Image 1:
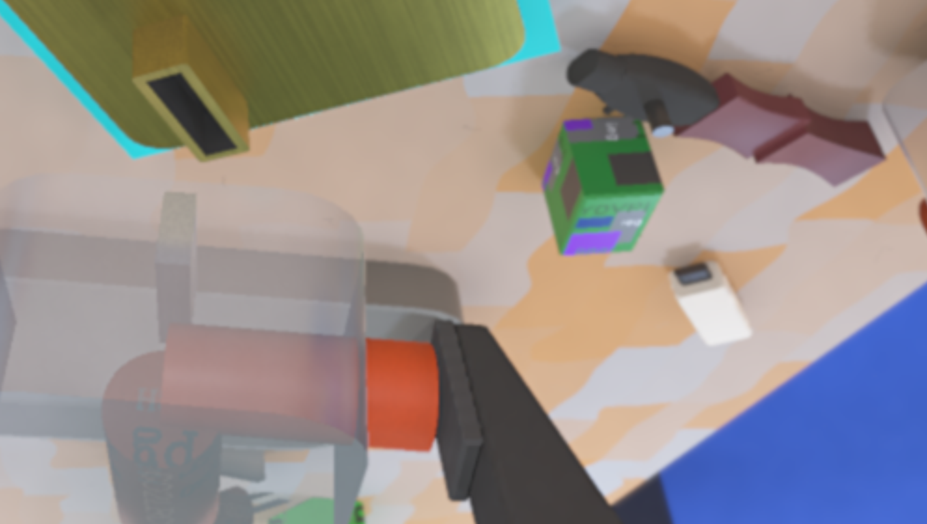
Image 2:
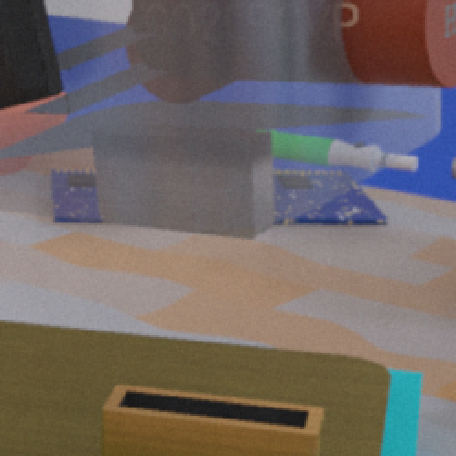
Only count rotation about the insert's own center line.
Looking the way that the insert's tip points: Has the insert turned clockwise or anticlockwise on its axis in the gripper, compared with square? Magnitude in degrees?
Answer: 0°

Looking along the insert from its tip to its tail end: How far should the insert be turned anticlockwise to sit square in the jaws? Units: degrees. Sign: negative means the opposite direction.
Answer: 0
